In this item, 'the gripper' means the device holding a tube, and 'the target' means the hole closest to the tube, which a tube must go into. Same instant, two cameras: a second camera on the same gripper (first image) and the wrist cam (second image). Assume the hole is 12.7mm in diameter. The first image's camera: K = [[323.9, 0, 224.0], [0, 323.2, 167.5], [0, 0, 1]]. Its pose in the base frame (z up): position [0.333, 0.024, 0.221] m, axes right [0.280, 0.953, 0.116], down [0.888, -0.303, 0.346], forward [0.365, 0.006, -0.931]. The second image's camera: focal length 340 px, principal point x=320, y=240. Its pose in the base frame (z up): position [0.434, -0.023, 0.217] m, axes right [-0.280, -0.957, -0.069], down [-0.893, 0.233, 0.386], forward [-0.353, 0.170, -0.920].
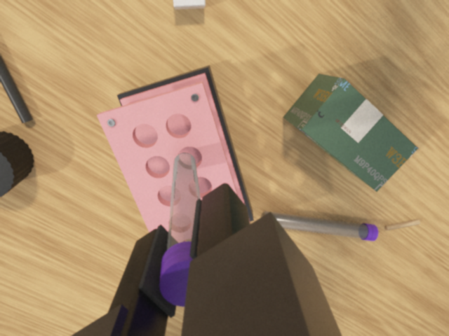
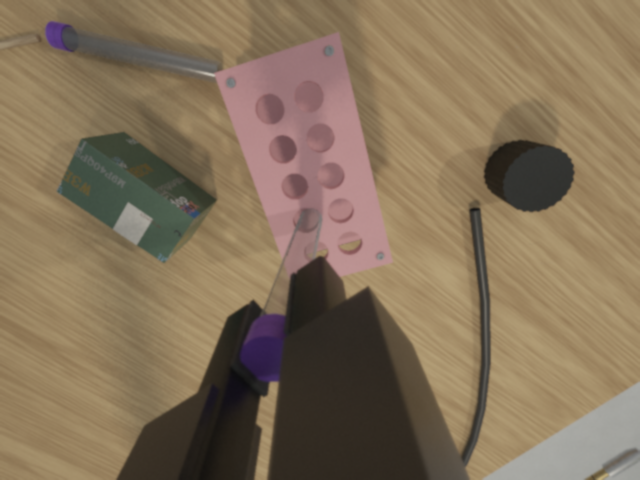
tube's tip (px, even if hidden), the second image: x=311, y=218
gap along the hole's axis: 2.1 mm
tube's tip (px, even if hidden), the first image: x=184, y=162
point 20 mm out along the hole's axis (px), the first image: x=186, y=172
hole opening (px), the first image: x=189, y=158
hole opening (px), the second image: x=305, y=220
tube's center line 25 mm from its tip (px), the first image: x=185, y=180
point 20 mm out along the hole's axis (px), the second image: x=305, y=235
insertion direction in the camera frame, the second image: [-0.02, -0.36, 0.93]
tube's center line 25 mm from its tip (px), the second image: x=305, y=239
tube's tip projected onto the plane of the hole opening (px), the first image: x=185, y=161

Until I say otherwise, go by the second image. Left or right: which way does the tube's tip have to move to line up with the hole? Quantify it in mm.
2.5 mm left

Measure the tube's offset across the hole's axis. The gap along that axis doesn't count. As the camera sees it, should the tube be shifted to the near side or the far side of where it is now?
the far side

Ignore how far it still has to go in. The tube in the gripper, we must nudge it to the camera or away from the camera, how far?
Away from the camera, 1.8 mm.
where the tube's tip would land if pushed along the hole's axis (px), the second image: x=311, y=217

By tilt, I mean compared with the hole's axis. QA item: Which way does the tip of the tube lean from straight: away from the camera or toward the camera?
The tip leans 3° toward the camera.

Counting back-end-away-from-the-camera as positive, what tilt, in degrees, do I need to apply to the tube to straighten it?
-3 degrees

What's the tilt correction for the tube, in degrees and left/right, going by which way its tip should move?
5° left

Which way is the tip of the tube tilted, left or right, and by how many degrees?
Right, 5 degrees
